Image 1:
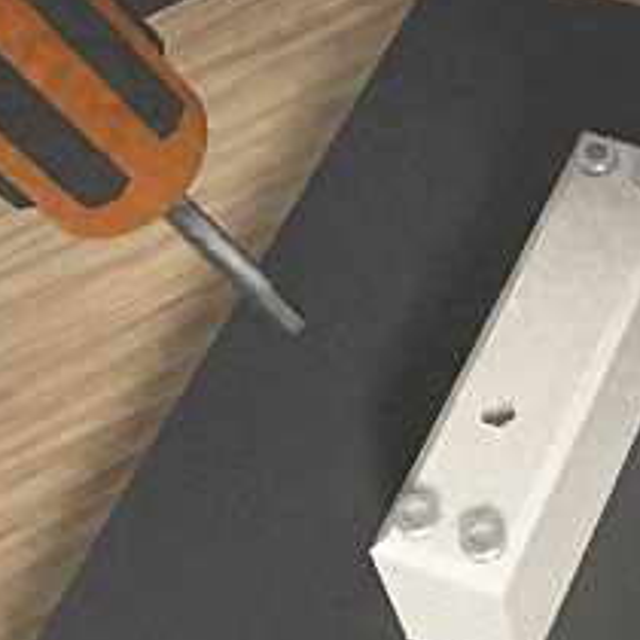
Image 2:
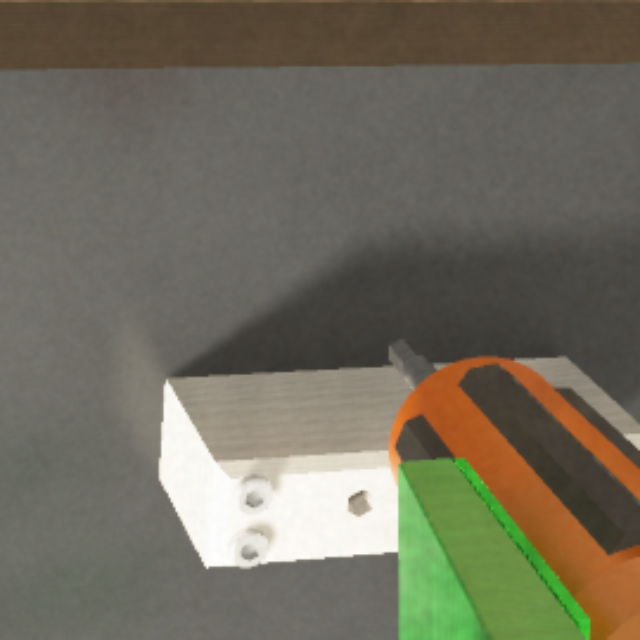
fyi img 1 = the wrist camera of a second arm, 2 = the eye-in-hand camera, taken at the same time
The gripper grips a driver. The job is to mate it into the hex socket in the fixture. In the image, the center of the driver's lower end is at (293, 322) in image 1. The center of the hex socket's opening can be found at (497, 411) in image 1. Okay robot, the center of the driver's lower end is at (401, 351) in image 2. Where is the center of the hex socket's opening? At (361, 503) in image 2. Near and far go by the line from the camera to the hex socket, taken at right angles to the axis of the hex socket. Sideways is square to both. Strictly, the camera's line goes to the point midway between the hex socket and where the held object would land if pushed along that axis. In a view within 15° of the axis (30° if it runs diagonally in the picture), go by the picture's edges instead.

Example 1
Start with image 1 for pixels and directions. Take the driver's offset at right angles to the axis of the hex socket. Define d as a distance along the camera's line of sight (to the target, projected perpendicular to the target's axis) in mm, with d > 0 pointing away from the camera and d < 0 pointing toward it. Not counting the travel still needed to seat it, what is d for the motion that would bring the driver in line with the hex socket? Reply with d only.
-18.1
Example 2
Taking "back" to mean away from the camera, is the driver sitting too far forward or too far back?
too far back
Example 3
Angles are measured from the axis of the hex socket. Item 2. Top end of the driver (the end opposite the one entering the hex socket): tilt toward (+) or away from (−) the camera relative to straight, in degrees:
2°
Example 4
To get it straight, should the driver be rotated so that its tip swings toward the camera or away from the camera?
Toward the camera
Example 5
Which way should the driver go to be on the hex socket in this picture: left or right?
right
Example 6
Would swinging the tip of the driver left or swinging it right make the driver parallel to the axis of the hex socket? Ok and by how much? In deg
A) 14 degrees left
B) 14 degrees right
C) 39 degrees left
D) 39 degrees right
A
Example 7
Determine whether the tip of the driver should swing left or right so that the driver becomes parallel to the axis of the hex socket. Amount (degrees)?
14 degrees left
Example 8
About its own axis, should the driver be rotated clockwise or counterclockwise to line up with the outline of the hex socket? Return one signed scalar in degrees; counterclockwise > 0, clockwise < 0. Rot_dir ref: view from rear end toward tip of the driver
-5
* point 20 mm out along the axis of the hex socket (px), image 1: (477, 329)
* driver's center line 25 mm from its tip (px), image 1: (199, 231)
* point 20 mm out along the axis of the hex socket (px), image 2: (409, 571)
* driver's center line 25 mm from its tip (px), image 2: (442, 401)
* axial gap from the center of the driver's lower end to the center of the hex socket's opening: 7.0 mm
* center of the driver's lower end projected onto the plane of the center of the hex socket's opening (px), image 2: (383, 331)
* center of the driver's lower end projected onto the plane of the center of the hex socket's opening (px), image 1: (304, 350)
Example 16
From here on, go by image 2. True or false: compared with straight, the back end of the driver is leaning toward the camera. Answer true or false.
true
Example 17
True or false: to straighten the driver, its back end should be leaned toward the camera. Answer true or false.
false
